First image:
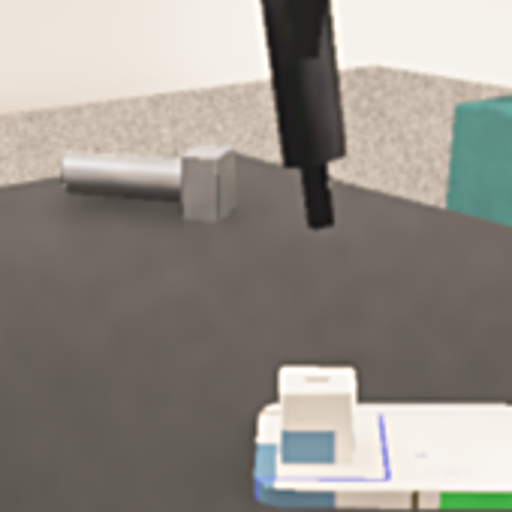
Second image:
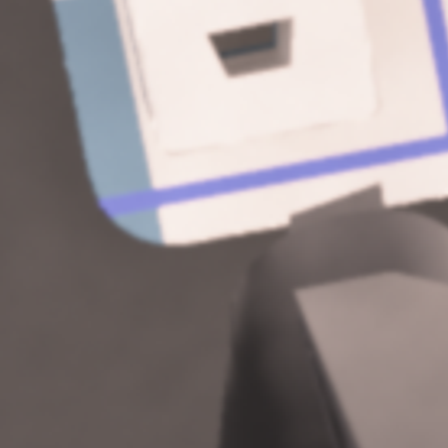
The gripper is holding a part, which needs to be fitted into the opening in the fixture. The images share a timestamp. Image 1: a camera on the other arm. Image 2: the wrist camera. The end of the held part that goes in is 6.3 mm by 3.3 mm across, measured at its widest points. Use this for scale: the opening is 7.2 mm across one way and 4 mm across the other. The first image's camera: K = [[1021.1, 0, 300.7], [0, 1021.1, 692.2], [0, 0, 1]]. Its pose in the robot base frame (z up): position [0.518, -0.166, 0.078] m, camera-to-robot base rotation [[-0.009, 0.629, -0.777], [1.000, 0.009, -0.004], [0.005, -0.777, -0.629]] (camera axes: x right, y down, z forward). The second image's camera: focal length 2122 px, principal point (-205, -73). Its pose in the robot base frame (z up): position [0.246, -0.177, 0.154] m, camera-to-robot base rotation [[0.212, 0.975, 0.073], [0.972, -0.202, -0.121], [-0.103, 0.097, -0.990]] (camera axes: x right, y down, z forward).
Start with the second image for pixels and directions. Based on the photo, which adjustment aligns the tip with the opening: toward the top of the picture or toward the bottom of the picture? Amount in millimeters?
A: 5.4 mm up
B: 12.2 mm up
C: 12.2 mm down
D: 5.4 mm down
A

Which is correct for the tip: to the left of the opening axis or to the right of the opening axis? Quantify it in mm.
1.8 mm right

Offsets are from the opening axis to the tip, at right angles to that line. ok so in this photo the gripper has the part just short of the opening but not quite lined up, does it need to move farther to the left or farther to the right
farther to the left

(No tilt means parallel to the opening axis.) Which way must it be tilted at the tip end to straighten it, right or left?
left

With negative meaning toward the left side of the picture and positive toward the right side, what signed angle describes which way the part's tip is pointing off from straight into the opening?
+7.5°

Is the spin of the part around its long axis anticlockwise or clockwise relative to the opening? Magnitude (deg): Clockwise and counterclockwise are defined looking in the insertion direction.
12.0° anticlockwise

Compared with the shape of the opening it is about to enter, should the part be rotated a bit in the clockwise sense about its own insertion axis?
Yes

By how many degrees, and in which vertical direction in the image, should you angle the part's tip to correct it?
4.4° down

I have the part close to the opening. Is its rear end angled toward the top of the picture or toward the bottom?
Bottom
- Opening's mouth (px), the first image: (317, 379)
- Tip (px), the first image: (322, 226)
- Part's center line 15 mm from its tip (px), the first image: (313, 151)
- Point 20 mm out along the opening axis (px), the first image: (318, 295)
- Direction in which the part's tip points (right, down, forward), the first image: [0.14, 0.74, 0.66]
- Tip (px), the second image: (344, 219)
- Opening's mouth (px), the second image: (254, 48)
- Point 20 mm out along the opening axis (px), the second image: (285, 91)
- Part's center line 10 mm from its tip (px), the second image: (347, 270)
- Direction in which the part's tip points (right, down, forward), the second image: [0.23, -0.17, 0.96]
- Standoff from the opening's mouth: 36.6 mm
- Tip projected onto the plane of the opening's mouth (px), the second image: (275, 115)
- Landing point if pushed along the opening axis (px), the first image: (320, 388)

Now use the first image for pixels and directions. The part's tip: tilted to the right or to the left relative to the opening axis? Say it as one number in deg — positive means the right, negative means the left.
8.2

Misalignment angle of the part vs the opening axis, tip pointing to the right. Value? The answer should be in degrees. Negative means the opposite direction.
8.2
